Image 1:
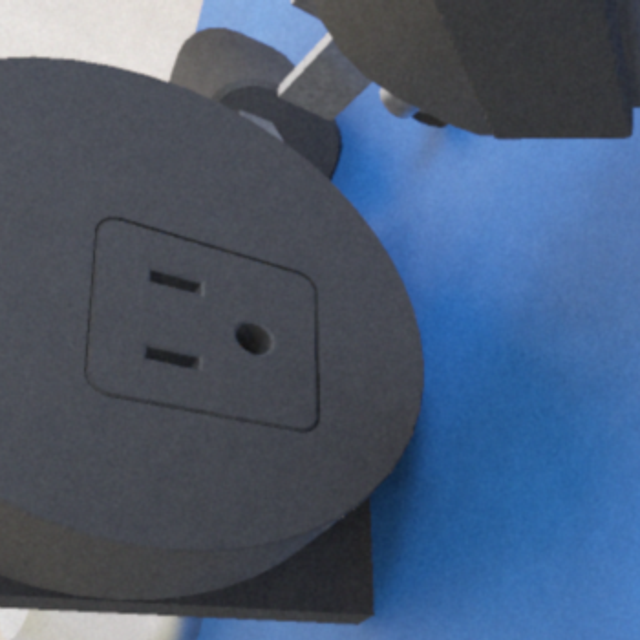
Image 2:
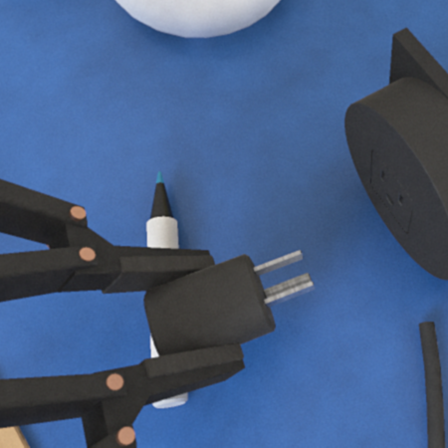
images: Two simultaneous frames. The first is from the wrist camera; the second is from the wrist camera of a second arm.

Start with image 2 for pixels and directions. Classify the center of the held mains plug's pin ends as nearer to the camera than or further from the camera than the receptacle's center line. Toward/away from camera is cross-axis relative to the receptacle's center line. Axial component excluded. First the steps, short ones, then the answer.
Image 2: tip at (309, 273), receptacle at (390, 193)
Image 1: tip at (351, 80), receptacle at (213, 327)
Let g be the gap along the axis, d the offset away from image 2's camera, and s the offset downward in image 2
s ≈ 11.0 mm
In image 2 it looks 41.6 mm out along the axis: 0.96 g + 0.3 d - 0.01 s = 41.6
In image 1 it looks -5.1 mm across the axis (right is positive): 0.99 d - 0.12 s = -5.1
Solving: g = 44.6 mm, d = -3.8 mm
=> nearer
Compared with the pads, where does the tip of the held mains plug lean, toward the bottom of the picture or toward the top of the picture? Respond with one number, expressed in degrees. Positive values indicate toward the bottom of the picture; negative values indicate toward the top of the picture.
0
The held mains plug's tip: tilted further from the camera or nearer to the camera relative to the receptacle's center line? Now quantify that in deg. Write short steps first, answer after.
If it were straight, the held mains plug would be seen about 85° from end-on
It's seen about 89° from end-on
Its back end leans 89 - 85 = 4° further from the camera, so its tip points nearer to the camera
=> nearer, 4°
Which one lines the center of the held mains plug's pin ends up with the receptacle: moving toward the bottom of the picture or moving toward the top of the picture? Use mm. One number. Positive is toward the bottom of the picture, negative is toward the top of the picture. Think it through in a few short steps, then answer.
Tip at (309, 273), receptacle at (390, 193)
Gap along the axis ≈ 44.8 mm
Pushed straight in, it lands at (406, 215)
Its miss has a component of 27.4 px toward the bottom of the picture
Scale that way ≈ 2.49 px/mm
Offset = 27.4 / 2.49 = 11.0 mm
=> -11.0
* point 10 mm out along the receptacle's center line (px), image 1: (239, 295)
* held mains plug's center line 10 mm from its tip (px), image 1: (391, 40)
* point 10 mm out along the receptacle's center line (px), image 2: (369, 205)
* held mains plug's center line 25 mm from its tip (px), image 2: (245, 298)
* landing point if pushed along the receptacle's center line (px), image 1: (217, 262)
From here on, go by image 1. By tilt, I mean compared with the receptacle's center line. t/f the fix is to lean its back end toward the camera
false
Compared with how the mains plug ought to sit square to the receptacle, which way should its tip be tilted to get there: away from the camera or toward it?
Toward it
